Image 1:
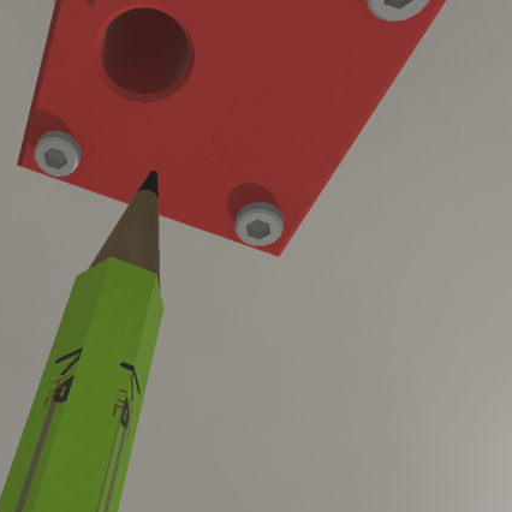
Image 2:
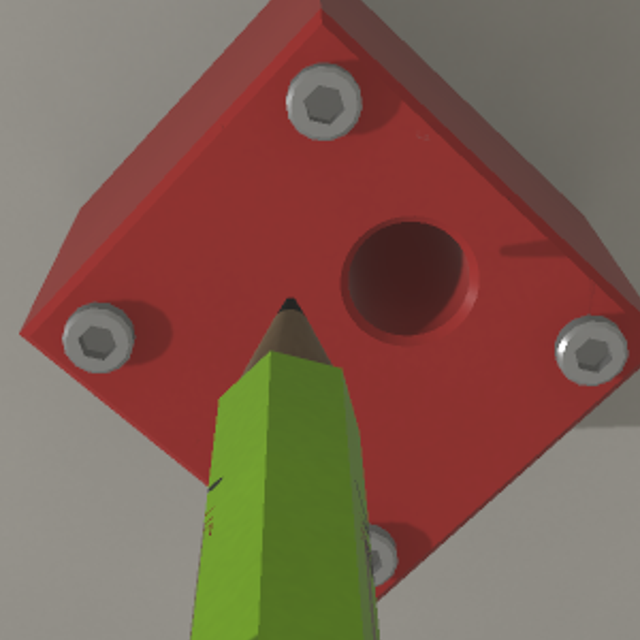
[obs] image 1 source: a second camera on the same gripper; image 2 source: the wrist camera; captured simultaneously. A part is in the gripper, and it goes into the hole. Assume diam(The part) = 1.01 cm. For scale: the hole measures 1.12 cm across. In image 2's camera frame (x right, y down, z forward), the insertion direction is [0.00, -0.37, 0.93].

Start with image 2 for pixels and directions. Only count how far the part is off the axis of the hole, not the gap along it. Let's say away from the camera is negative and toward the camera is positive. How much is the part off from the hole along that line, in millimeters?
+3.1 mm
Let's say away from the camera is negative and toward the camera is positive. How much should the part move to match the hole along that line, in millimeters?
-3.1 mm
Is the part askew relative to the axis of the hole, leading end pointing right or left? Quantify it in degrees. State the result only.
right, 0.3°
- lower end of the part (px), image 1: (153, 173)
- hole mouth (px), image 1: (142, 55)
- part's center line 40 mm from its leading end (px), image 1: (82, 423)
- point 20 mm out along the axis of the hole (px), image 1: (110, 144)
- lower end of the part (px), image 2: (290, 302)
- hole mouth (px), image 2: (409, 282)
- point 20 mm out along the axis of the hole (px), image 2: (431, 370)
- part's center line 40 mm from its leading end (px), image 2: (288, 552)
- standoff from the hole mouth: 9.5 mm
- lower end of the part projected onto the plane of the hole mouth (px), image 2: (290, 265)
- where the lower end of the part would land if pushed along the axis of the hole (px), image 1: (165, 132)
